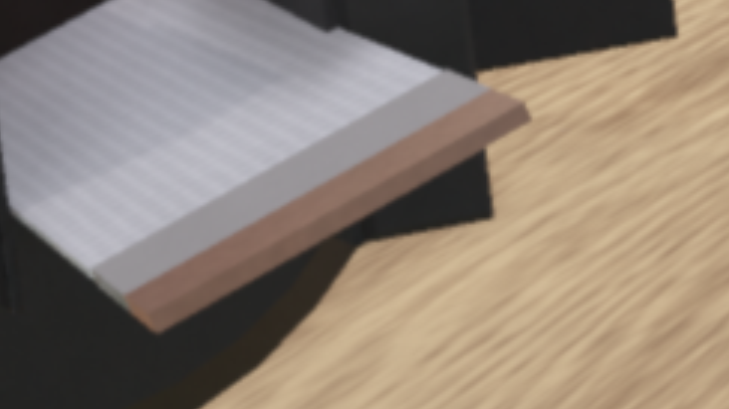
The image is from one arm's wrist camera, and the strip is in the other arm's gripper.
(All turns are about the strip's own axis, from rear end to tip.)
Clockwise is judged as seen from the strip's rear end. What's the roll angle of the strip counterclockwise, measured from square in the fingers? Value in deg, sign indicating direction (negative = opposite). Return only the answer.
-18
